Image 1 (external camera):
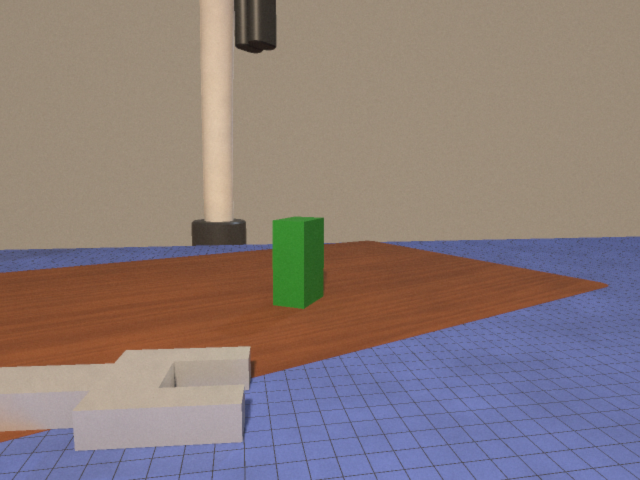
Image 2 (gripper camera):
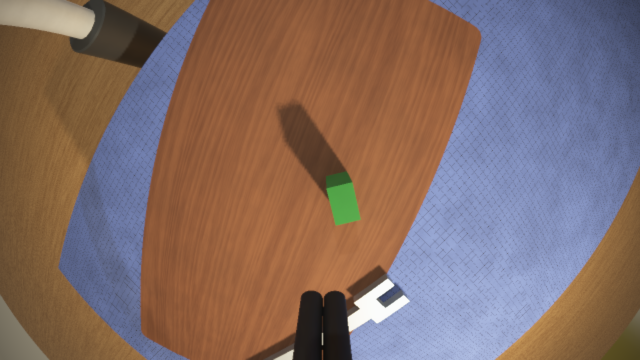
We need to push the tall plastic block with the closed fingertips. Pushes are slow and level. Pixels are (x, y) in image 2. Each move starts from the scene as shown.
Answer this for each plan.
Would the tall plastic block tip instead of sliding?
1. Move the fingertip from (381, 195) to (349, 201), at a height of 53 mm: Yes.
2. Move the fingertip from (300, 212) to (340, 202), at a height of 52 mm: Yes.
